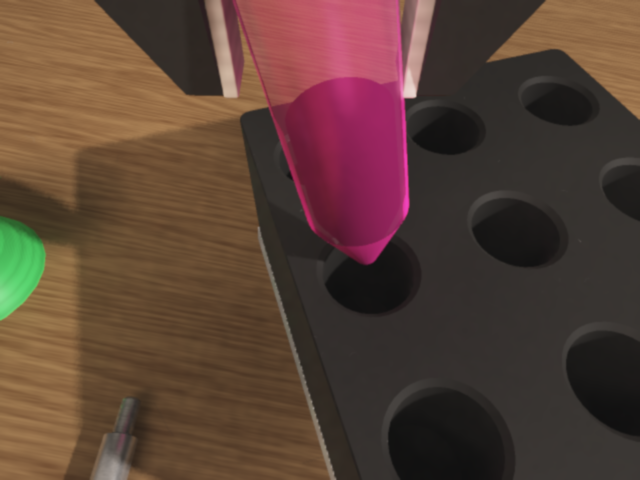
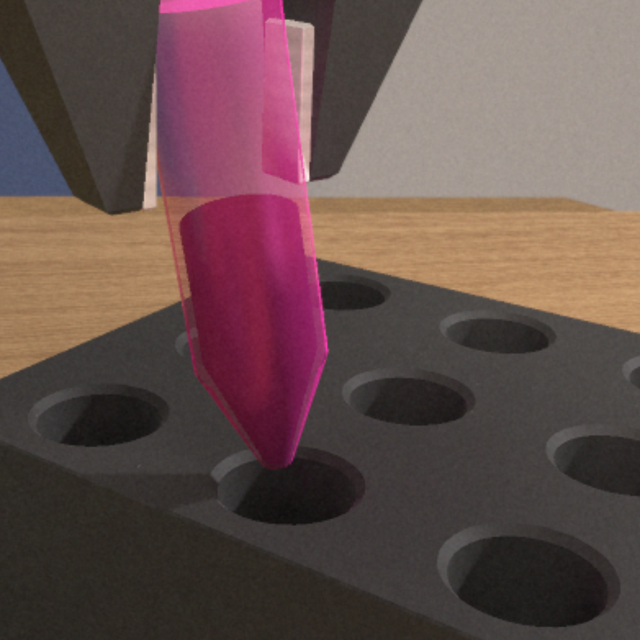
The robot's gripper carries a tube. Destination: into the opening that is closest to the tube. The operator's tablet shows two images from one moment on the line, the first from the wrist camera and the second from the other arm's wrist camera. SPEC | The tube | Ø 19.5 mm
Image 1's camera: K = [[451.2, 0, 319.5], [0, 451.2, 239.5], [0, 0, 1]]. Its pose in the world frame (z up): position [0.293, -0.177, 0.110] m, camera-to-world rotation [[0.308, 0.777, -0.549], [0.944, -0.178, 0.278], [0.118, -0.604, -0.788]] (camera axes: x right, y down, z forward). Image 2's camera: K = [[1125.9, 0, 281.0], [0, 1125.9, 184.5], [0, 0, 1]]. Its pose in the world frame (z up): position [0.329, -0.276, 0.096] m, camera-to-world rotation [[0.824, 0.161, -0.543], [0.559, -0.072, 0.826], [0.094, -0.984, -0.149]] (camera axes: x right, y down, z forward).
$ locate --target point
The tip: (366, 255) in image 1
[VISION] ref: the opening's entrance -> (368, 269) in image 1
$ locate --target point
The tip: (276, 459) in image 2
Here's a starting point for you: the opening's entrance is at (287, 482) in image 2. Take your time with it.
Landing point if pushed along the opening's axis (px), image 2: (276, 479)
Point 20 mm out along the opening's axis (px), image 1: (378, 213)
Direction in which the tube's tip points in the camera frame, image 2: [0.13, 0.93, 0.35]
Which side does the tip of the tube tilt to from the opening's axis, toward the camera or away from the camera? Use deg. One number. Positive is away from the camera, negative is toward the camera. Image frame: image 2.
6
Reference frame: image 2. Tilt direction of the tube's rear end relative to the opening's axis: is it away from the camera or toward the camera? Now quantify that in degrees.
Toward, 6°
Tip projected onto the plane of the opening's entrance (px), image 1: (364, 262)
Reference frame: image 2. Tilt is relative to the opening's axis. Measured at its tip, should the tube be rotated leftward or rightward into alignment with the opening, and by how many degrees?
Leftward, 9°
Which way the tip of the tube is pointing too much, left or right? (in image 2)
It points too much to the right.
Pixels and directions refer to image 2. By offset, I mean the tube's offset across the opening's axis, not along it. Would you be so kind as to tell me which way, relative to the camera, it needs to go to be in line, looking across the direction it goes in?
Toward the camera
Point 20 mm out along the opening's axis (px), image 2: (290, 357)
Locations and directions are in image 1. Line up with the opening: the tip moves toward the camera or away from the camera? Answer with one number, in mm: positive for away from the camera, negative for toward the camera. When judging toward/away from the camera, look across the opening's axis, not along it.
-1.5
